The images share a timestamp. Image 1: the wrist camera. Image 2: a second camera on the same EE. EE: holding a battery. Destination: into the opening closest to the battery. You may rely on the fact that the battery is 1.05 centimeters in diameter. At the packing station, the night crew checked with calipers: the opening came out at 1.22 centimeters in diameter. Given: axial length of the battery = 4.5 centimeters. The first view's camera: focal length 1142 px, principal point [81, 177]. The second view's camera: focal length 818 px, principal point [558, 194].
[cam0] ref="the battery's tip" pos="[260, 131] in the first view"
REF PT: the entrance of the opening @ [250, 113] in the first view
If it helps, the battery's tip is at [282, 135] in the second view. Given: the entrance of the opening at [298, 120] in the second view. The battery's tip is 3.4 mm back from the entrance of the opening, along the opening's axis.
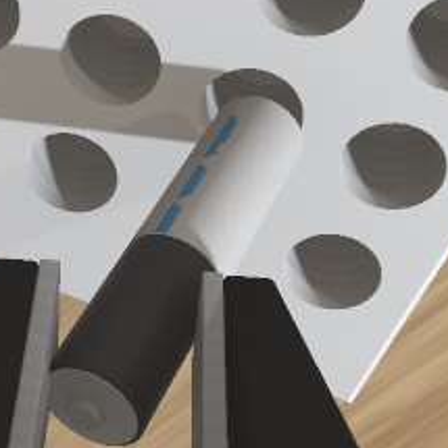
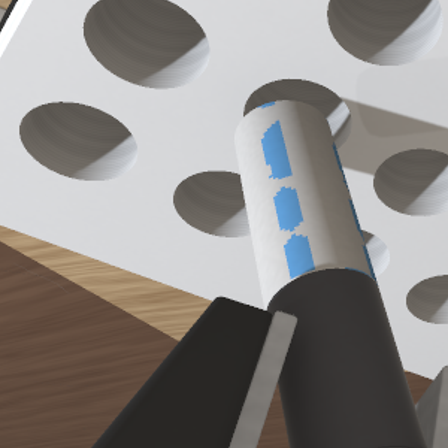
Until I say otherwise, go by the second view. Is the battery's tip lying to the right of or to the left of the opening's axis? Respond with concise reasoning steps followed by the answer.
Tip at [282, 135], opening at [298, 120]
Gap along the axis ≈ 3.4 mm
Pushed straight in, it lands at [286, 115]
Its miss has a component of 12.9 px to the left
Scale that way ≈ 9.02 px/mm
Offset = 12.9 / 9.02 = 1.4 mm
=> left
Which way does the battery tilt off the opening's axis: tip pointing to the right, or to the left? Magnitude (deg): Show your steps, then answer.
Tip at [282, 135]
30 mm back along its center line: [333, 344]
If it were straight, that would be at [245, 359]
The difference has a component of 85.1 px to the right
At about 11.7 px/mm, that's 85.1 / 11.7 = 7.3 mm
Its back end leans asin(7.3 / 30) = 14° that way, so its tip points to the left
=> 14 degrees left
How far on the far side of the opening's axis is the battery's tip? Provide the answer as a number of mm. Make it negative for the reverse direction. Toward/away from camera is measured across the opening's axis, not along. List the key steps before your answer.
The second view: tip at [282, 135], opening at [298, 120]
The first view: tip at [260, 131], opening at [250, 113]
Let g be the gap along the axis, d the offset away from the second view's camera, and s the offset to the right in the second view
s ≈ -1.4 mm
In the second view it looks 2.0 mm out along the axis: 0.65 g + 0.76 d + 0.01 s = 2.0
In the first view it looks 1.8 mm out along the axis: 0.52 g - 0.83 d + 0.2 s = 1.8
Solving: g = 3.5 mm, d = -0.3 mm
=> -0.3
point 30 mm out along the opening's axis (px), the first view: [214, 272]
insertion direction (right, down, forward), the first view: [0.23, -0.56, 0.80]
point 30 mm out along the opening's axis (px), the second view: [266, 331]
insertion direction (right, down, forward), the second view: [-0.12, -0.71, 0.69]
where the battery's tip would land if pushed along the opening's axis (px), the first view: [263, 116]
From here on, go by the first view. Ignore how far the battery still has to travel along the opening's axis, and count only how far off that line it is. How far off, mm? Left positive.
-1.5 mm
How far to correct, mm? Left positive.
1.5 mm
